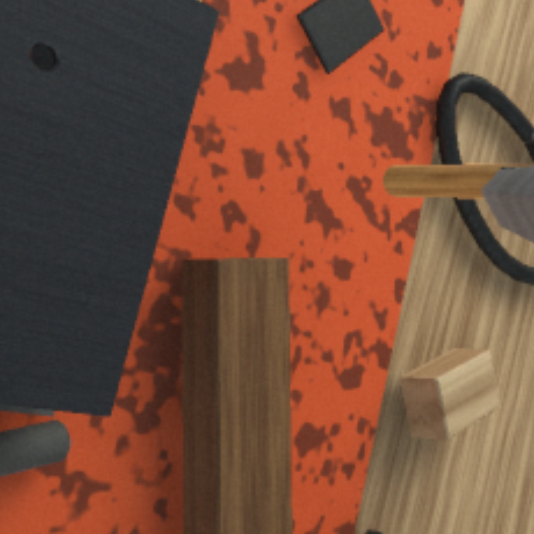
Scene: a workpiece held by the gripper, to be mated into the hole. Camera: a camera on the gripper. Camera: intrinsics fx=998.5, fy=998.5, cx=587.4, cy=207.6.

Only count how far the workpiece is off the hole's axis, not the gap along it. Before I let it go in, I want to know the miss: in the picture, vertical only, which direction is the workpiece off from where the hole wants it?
Down
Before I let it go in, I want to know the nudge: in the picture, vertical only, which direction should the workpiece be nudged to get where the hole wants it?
Up
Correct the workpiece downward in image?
No
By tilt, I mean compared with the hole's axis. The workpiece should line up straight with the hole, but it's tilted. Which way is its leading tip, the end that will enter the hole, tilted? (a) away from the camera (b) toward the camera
a
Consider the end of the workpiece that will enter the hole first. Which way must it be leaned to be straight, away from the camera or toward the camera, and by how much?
Toward the camera, 6.6°
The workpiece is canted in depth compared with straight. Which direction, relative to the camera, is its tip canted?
Away from the camera
